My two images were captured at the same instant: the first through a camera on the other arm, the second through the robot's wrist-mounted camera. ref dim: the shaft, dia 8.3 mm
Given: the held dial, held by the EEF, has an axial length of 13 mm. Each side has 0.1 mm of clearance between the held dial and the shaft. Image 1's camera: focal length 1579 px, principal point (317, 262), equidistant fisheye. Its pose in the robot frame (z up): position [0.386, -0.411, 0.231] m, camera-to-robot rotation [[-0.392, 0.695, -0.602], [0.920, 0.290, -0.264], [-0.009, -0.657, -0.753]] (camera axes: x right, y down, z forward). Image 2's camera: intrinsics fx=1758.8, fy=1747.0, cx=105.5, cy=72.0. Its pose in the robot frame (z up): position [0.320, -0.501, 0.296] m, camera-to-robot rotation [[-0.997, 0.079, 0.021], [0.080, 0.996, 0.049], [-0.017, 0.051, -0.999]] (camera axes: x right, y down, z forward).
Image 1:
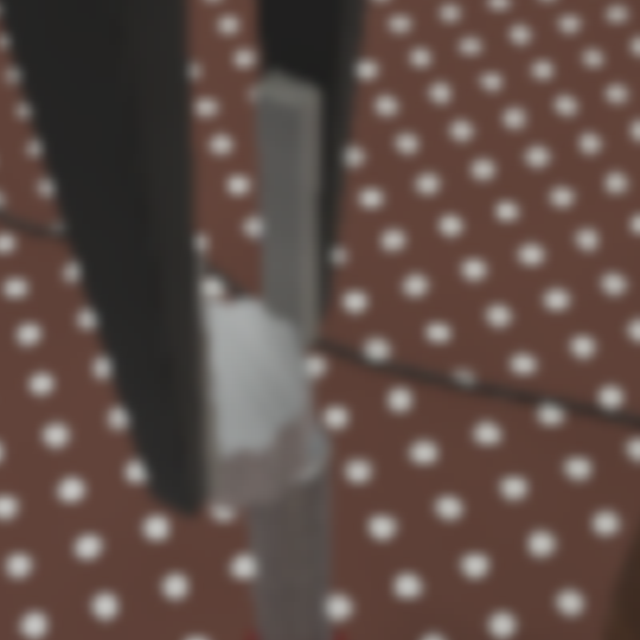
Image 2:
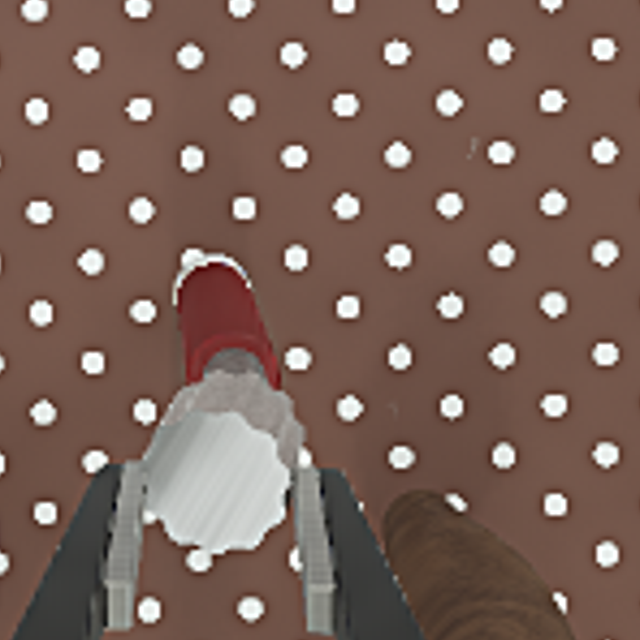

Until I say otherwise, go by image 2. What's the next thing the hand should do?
Tilt the held dial's back end 12° right, pivoting on its leading end. Move the held dial 1.6 mm right and 4.4 mm away from the camera. Then push it straight on.
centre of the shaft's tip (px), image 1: (285, 442)
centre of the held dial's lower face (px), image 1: (234, 435)
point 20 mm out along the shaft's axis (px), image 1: (280, 305)
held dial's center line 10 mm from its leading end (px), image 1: (225, 391)
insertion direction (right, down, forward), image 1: [0.01, 0.66, 0.75]
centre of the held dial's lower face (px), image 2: (234, 437)
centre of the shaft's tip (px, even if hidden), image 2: (256, 470)
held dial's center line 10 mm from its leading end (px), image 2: (219, 470)
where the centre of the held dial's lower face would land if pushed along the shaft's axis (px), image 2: (233, 433)
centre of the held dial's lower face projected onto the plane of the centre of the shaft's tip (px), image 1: (235, 445)
